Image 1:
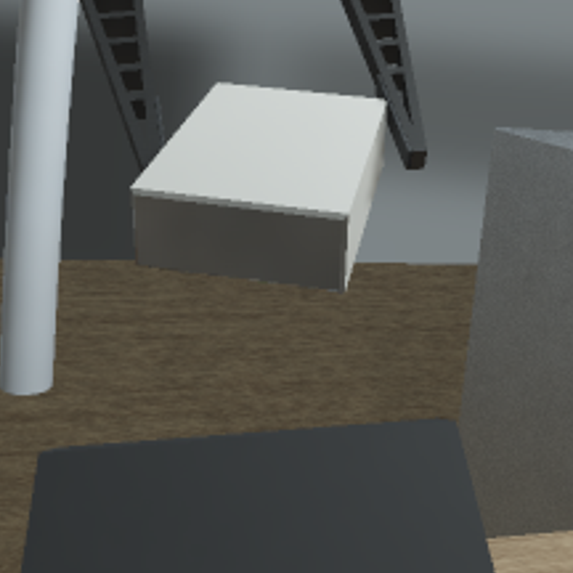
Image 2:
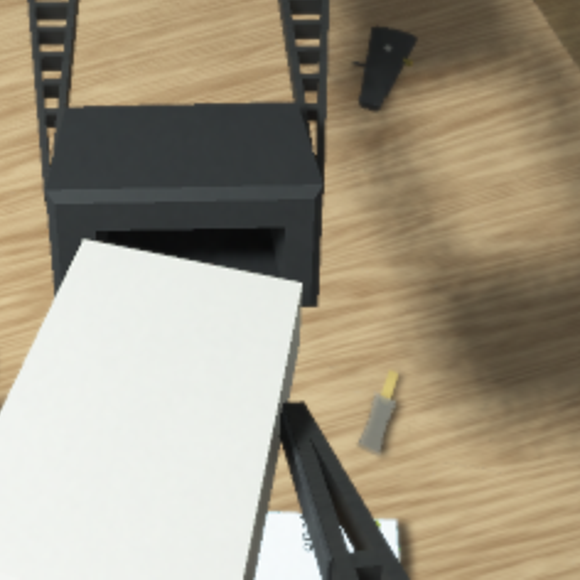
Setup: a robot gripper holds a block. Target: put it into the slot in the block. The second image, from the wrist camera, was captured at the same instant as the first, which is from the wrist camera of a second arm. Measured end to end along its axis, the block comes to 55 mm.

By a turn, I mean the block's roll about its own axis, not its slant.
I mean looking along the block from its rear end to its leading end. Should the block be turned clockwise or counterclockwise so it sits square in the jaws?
clockwise
